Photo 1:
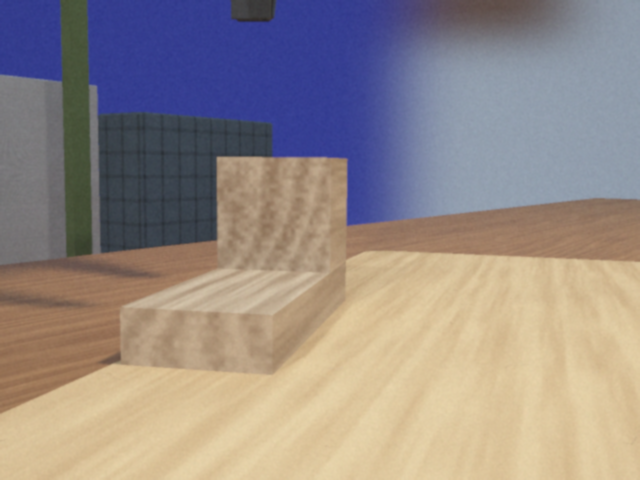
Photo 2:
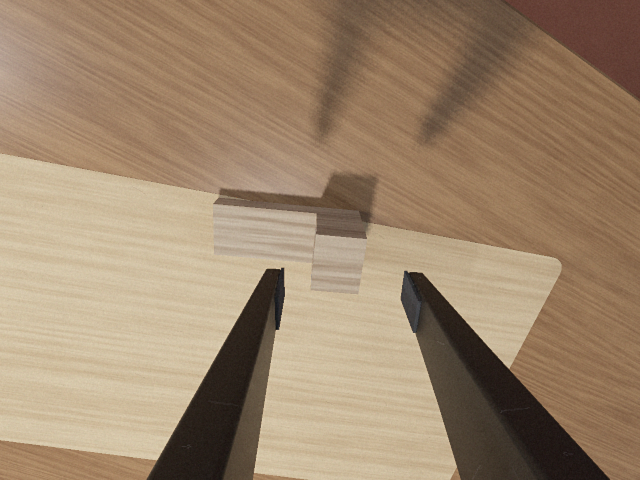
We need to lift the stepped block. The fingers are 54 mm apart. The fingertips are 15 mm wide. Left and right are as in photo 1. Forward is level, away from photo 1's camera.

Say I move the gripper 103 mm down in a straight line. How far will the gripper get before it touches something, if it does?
About 91 mm
